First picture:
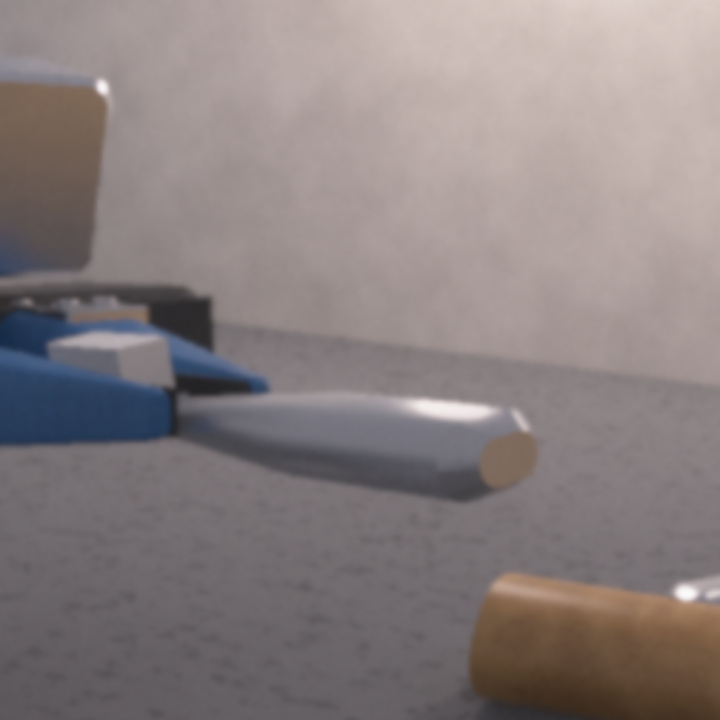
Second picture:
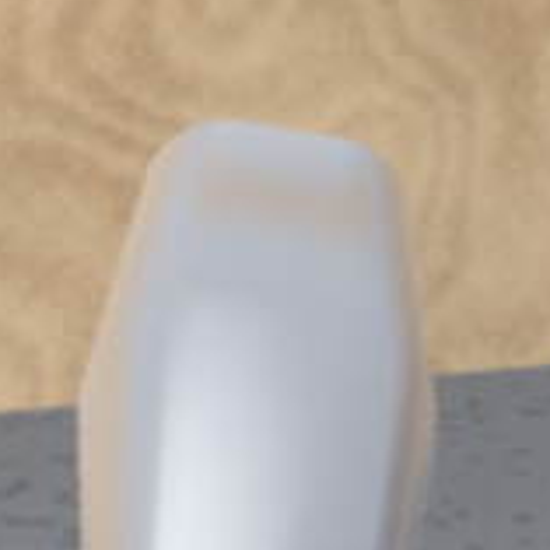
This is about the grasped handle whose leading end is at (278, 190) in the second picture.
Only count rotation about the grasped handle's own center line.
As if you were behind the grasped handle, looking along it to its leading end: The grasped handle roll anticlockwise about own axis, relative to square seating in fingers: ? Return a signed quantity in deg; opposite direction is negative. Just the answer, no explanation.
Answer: -8.1
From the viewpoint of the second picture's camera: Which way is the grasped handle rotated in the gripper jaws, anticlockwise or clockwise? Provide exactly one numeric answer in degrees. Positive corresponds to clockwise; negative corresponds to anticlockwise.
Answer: +8.1
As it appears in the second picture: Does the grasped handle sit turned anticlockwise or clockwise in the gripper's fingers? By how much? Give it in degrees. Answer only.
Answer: 8.1° clockwise
